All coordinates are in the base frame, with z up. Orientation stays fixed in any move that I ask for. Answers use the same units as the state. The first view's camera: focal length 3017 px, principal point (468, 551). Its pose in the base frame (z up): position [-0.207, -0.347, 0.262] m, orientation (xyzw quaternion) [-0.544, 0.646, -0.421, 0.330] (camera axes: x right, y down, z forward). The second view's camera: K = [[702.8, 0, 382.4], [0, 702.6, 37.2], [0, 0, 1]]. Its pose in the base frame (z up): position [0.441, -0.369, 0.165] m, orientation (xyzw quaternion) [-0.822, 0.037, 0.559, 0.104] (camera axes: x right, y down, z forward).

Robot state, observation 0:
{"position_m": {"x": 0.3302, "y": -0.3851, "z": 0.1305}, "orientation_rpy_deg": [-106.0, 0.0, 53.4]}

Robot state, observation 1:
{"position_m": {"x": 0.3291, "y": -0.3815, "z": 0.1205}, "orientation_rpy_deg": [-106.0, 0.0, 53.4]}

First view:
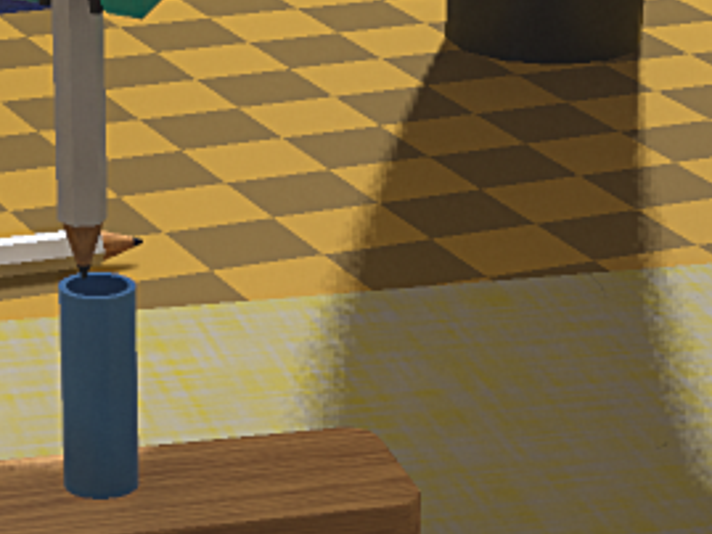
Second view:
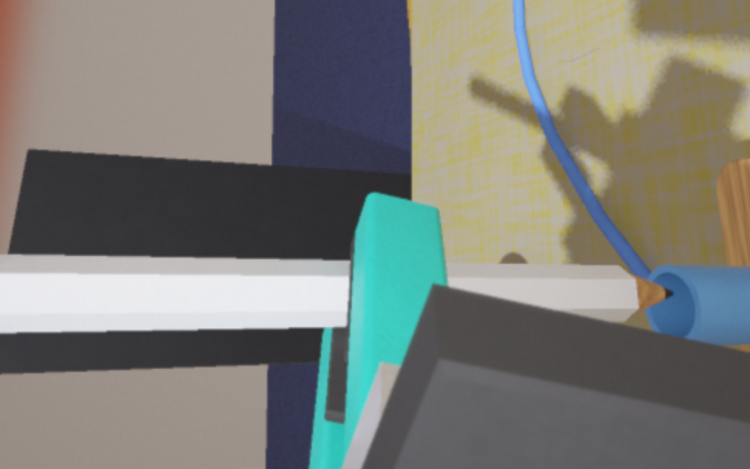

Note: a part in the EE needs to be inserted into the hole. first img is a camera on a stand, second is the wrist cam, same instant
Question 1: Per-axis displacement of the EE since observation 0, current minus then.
{"x": -0.0011, "y": 0.0036, "z": -0.0100}
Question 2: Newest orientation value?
[-106.0, 0.0, 53.4]
